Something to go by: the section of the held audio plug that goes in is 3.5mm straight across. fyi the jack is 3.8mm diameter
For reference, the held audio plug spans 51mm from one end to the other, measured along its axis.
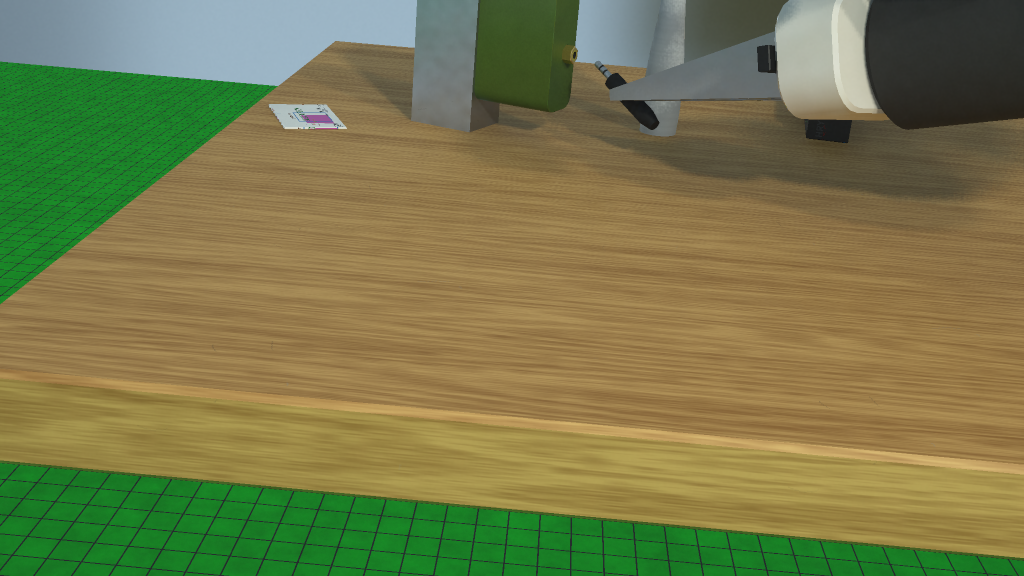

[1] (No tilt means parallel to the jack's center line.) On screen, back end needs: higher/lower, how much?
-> Higher, 31°
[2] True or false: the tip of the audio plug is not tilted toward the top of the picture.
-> False
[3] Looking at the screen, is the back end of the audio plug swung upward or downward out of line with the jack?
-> downward
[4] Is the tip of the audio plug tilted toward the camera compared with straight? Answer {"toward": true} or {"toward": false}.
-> {"toward": false}
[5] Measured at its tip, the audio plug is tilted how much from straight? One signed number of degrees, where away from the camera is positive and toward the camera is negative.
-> +15°
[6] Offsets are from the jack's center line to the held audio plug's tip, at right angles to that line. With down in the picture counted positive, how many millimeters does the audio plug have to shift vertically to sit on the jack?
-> -2 mm
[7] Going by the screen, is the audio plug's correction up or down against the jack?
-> The correction is up on the screen.
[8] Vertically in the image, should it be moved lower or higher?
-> Higher
